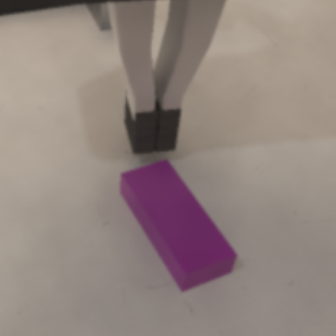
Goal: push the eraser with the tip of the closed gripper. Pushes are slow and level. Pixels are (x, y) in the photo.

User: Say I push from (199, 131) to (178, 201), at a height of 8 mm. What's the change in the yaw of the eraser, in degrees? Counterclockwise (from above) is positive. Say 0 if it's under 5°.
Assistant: 23
